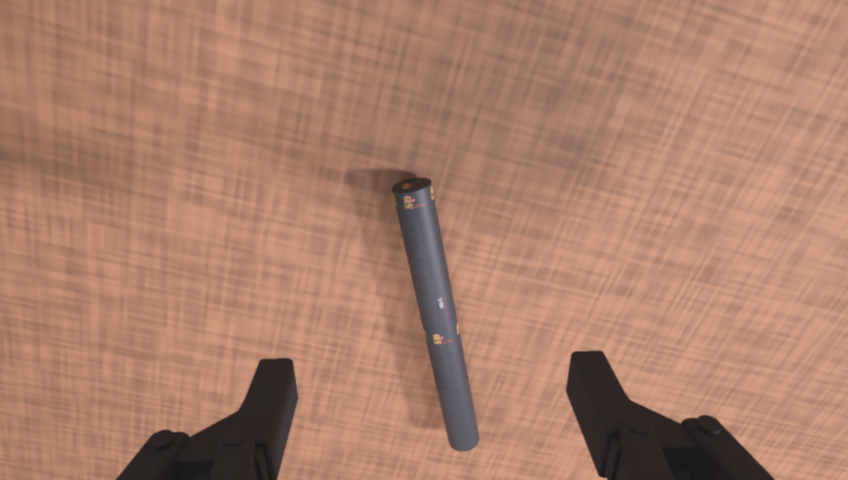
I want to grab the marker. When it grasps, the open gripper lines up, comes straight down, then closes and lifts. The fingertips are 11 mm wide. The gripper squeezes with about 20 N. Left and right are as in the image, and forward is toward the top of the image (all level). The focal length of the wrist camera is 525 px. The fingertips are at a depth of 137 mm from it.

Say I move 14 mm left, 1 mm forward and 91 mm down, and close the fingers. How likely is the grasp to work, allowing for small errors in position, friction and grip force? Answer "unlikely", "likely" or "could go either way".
likely
